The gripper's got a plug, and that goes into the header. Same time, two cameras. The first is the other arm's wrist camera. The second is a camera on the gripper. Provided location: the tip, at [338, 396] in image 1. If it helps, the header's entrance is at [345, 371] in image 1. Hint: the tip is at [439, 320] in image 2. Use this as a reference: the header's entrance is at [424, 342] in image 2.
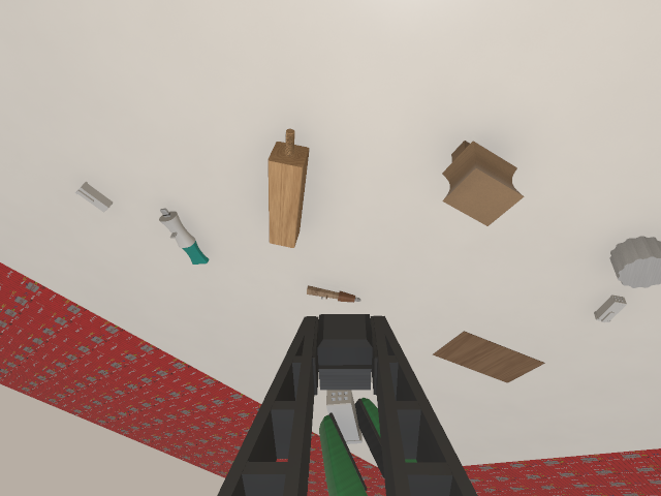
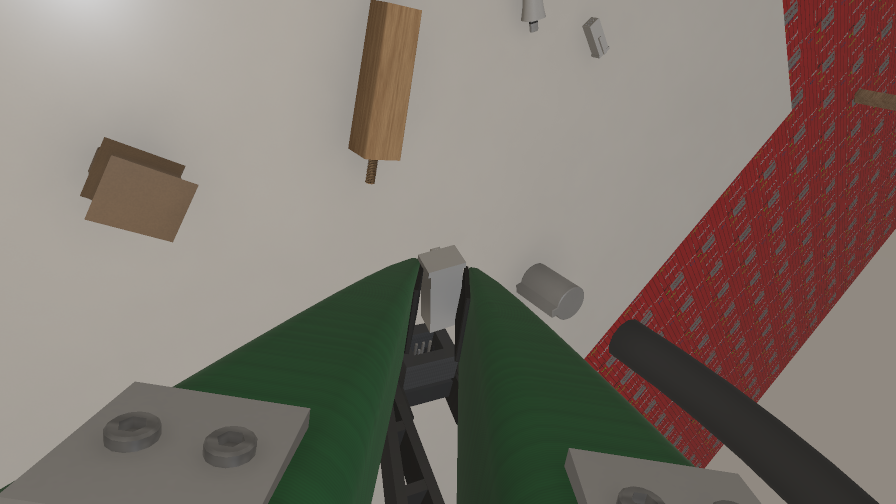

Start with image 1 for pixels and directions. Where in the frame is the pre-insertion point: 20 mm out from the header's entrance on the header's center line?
[345, 404]

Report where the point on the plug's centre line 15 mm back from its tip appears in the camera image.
[344, 419]

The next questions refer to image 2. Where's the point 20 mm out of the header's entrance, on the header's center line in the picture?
[433, 298]

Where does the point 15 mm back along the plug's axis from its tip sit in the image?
[441, 286]

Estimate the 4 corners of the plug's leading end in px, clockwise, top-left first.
[421, 316], [449, 307], [459, 324], [430, 333]

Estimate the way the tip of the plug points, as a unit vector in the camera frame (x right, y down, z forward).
[-0.03, 0.74, 0.67]

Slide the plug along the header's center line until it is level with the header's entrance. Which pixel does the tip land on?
[434, 345]

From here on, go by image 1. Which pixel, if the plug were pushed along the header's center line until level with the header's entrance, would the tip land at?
[338, 376]

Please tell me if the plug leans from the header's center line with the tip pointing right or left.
left

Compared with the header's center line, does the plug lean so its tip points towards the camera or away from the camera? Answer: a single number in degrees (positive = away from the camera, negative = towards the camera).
1

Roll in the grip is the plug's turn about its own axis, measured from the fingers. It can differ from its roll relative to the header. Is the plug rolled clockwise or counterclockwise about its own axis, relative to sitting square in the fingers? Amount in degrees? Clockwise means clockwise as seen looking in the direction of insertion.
29 degrees counterclockwise

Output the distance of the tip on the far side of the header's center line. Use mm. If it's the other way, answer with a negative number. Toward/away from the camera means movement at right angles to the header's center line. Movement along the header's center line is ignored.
-2

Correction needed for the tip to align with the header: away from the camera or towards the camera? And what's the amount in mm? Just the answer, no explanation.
2 mm away

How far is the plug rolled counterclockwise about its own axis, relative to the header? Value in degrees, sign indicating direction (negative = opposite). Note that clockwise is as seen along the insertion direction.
1

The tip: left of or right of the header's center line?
left

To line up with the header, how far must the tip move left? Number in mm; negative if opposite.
-3
